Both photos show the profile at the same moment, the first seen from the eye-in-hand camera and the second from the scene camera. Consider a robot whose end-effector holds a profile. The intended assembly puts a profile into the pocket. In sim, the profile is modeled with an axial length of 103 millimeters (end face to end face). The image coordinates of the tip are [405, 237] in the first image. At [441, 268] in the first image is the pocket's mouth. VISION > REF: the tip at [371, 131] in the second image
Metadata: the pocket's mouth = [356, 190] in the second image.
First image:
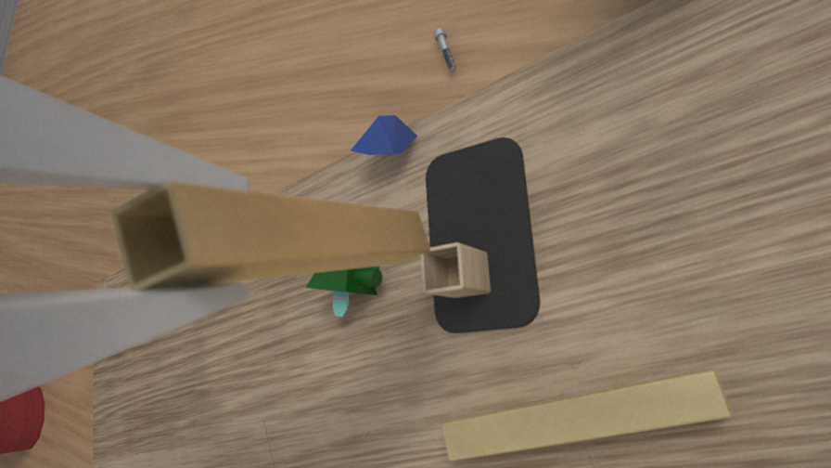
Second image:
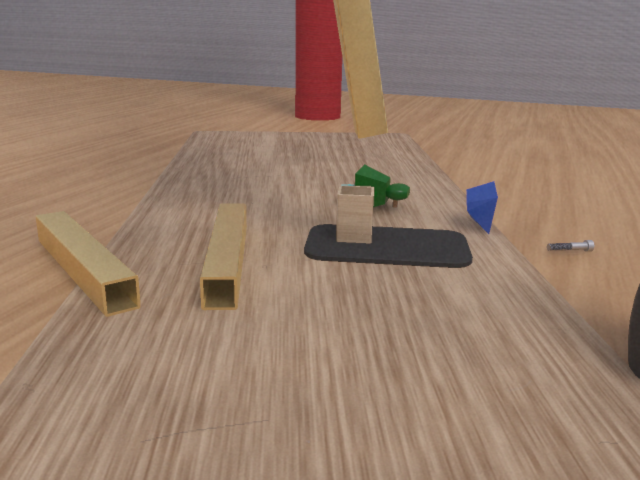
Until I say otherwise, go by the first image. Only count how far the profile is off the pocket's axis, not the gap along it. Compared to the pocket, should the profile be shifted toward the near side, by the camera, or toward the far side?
Toward the far side, 1.9 mm.

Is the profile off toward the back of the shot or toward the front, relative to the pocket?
Toward the front

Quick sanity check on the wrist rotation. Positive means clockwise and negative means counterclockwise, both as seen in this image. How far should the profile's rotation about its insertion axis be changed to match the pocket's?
10°

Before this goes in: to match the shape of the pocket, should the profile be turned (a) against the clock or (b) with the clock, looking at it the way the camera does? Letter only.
b

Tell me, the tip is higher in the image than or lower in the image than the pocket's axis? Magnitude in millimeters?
higher, 7.7 mm

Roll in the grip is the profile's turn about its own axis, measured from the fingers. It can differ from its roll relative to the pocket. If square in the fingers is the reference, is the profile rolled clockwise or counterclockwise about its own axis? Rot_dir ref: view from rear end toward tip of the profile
counterclockwise

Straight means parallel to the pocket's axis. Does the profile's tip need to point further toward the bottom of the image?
Yes

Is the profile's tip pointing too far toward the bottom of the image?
No

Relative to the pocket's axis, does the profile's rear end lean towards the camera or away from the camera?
towards
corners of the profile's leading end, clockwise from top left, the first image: [381, 225], [417, 210], [431, 251], [394, 264]
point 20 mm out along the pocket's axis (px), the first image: [414, 262]
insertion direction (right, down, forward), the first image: [0.53, 0.16, 0.83]
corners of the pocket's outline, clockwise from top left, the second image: [341, 186], [371, 187], [371, 195], [340, 194]
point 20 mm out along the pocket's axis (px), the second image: [357, 153]
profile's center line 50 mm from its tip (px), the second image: [355, 29]
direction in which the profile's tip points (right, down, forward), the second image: [0.18, 0.88, 0.45]
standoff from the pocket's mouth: 32.2 mm
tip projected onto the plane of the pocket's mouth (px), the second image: [368, 193]
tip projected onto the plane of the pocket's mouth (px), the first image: [450, 251]

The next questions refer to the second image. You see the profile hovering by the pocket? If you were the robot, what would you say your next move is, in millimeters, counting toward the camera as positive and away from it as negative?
-4.7 mm

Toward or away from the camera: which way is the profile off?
Toward the camera

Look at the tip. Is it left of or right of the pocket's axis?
right

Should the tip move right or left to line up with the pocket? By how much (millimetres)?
left, 6.3 mm
